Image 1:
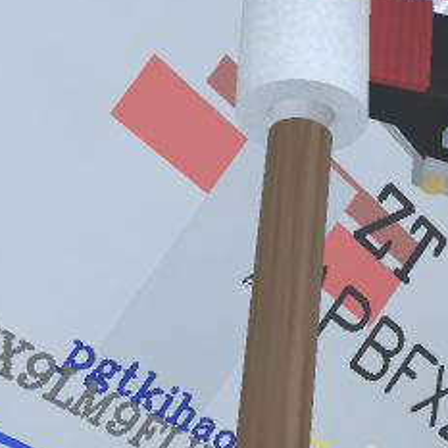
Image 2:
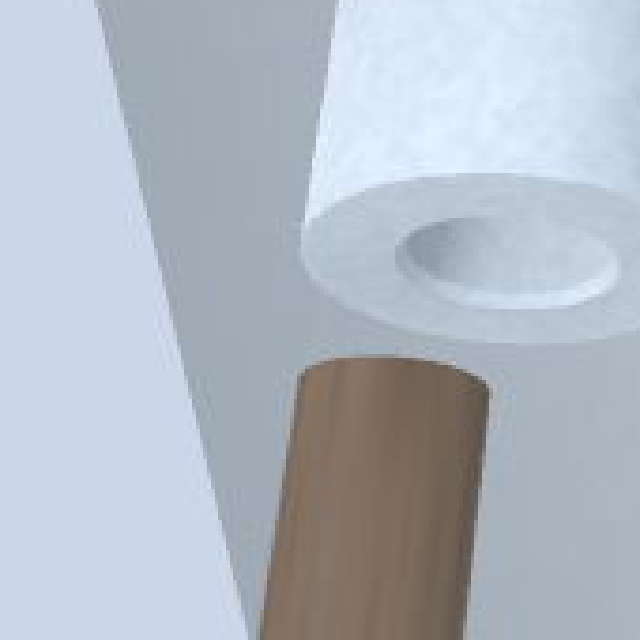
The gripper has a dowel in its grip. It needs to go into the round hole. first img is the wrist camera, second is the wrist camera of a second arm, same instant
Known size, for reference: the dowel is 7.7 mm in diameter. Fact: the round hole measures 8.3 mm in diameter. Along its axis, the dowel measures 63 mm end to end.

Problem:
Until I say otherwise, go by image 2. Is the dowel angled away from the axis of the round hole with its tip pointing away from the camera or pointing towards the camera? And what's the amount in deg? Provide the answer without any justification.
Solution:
towards, 3 deg

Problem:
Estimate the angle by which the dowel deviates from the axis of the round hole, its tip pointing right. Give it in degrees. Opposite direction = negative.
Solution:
+1

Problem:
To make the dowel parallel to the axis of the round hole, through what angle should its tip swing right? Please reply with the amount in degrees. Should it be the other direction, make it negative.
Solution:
-1

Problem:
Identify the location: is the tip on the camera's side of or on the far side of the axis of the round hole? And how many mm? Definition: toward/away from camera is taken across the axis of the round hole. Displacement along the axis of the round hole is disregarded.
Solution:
far side, 2 mm

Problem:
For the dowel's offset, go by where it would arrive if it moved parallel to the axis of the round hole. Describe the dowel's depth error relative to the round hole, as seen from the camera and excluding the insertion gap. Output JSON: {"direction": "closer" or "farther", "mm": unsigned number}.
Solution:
{"direction": "farther", "mm": 2}

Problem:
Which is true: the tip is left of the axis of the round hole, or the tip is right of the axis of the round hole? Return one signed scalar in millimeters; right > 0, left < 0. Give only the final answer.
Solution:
-4

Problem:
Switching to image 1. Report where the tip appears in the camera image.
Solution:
[300, 136]

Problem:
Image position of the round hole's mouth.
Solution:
[301, 120]

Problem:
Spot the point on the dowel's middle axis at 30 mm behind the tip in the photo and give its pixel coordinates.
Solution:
[278, 381]

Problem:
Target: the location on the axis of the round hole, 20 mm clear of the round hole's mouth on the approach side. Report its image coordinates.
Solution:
[294, 267]

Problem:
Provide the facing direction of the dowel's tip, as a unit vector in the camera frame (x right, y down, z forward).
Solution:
[0.07, -0.95, 0.31]

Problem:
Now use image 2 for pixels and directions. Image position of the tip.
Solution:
[394, 388]

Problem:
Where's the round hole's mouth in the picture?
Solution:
[508, 264]

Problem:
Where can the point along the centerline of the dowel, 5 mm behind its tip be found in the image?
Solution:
[378, 513]

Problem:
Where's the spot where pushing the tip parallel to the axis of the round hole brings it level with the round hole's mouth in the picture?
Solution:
[409, 272]

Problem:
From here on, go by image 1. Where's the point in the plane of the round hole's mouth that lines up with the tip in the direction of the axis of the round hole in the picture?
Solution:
[301, 100]
